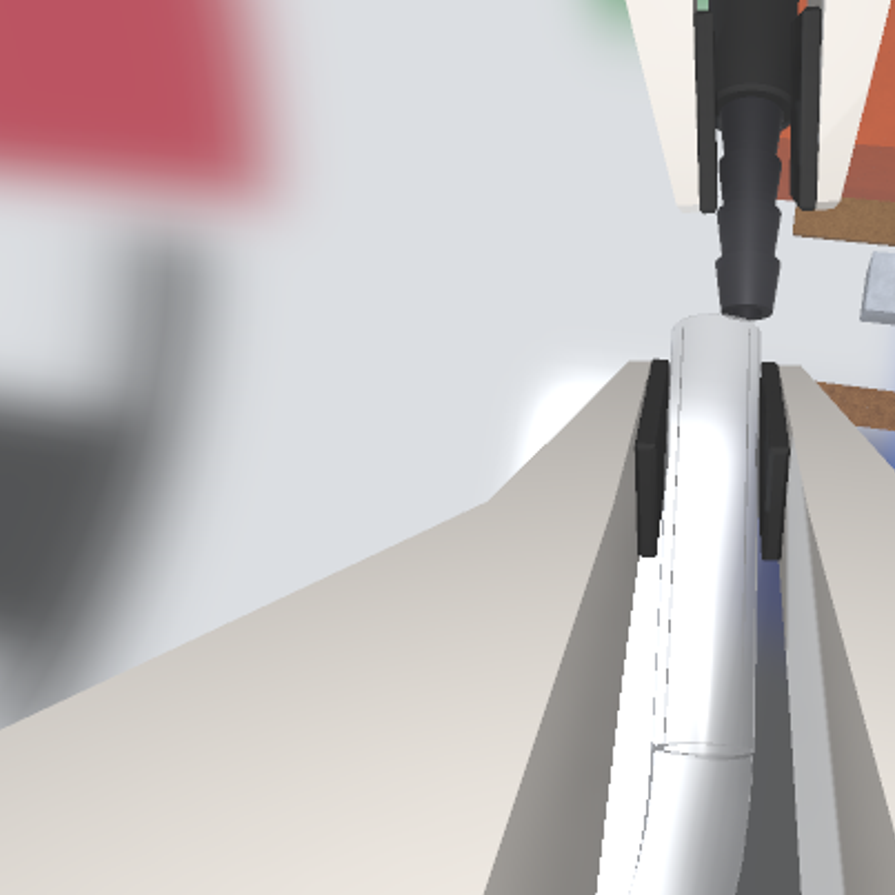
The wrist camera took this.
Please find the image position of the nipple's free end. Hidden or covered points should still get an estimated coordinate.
(746, 312)
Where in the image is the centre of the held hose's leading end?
(716, 331)
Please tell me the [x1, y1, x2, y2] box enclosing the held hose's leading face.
[672, 312, 760, 348]
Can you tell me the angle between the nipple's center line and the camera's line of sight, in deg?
71
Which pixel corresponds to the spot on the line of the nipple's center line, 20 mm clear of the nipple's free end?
(743, 456)
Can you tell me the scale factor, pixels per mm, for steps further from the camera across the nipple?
2.4
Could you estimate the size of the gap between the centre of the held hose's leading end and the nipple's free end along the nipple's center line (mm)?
1.9
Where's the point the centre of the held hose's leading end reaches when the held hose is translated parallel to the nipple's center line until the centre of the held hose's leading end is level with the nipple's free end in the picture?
(716, 318)
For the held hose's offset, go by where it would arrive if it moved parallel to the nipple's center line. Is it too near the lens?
No
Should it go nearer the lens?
Yes
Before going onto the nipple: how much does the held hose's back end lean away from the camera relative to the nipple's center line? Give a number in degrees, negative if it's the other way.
-6
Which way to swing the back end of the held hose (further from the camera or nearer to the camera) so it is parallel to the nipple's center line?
Further
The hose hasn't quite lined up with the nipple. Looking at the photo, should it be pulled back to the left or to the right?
It should be pulled back to the right.
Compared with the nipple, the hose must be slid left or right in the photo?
Right
